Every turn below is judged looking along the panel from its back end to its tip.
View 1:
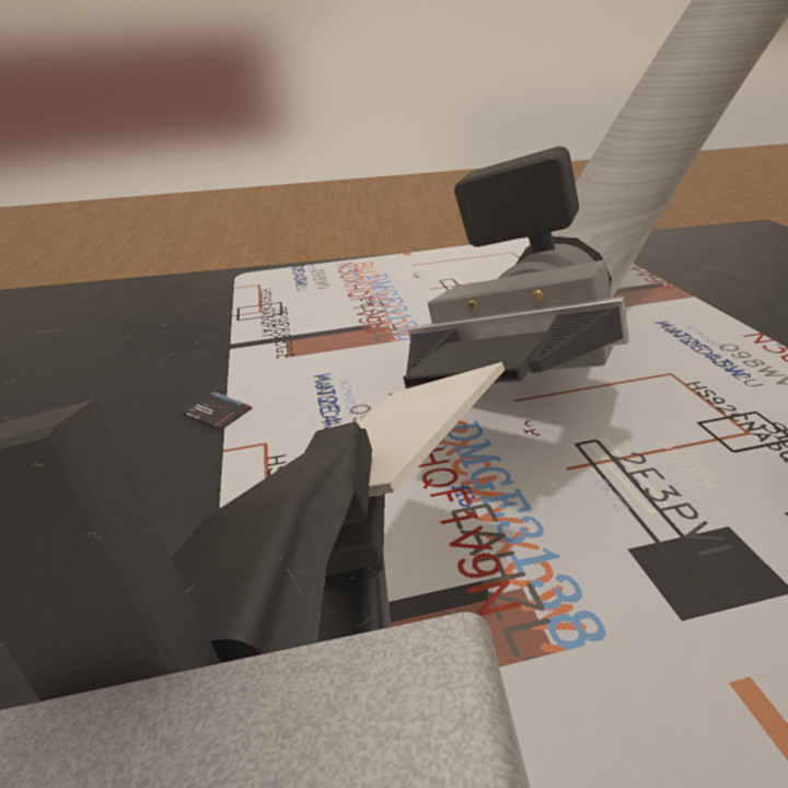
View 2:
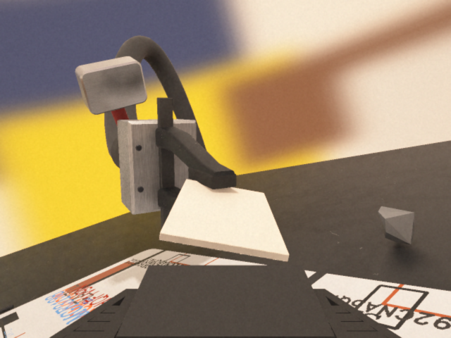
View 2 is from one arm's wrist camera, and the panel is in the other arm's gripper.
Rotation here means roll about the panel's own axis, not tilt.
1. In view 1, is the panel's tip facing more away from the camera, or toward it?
away
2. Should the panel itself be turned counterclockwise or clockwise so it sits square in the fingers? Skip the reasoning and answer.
clockwise
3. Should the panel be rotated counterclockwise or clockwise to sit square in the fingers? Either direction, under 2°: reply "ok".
clockwise
